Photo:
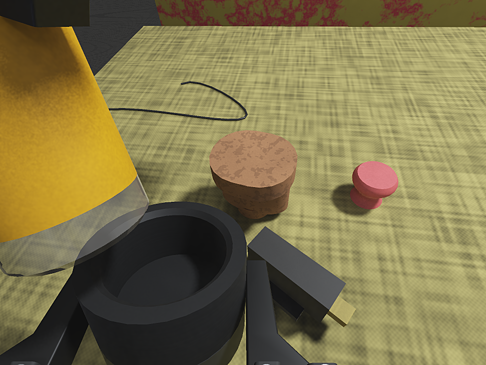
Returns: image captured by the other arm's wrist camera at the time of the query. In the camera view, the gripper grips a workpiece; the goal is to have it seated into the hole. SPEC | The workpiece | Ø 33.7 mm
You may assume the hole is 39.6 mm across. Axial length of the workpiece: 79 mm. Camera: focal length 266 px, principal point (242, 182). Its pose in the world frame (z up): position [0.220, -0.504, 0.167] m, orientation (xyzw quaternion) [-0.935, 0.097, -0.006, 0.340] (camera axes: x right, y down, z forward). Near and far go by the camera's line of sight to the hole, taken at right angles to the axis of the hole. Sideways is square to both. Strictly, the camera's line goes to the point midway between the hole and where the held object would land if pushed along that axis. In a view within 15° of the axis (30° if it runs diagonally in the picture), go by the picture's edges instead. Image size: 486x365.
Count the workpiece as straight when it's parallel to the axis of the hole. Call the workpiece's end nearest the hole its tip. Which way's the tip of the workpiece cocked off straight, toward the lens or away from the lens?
Toward
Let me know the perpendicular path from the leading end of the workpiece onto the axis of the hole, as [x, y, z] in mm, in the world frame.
[16.4, 8.7, -5.5]
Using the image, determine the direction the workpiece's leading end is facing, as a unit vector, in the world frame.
[0.12, -0.47, -0.87]
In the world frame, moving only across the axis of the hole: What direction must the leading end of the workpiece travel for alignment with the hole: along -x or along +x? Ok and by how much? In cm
+x, 1.64 cm
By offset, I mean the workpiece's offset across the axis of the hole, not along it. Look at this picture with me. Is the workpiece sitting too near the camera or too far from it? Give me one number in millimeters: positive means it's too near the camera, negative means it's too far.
+4.0 mm
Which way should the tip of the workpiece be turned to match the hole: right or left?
Left
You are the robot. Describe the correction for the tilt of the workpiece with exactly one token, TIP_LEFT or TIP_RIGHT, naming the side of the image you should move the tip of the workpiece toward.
TIP_LEFT
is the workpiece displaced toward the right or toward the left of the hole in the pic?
toward the left
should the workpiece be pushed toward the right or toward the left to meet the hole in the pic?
toward the right
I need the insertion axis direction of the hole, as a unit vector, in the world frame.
[-0.13, -0.34, -0.93]
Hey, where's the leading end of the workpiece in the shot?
(86, 233)
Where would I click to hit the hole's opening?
(165, 246)
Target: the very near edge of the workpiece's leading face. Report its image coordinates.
(80, 263)
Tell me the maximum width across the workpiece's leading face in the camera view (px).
140 px
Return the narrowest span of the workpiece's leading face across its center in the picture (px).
41 px
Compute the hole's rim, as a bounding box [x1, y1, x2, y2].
[98, 210, 226, 300]
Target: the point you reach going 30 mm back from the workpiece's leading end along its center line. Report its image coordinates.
(19, 116)
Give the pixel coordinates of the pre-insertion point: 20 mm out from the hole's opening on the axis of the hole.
(156, 194)
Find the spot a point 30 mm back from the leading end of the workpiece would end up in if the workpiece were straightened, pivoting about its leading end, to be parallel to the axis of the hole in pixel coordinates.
(45, 115)
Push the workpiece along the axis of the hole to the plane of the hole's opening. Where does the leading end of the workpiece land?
(102, 276)
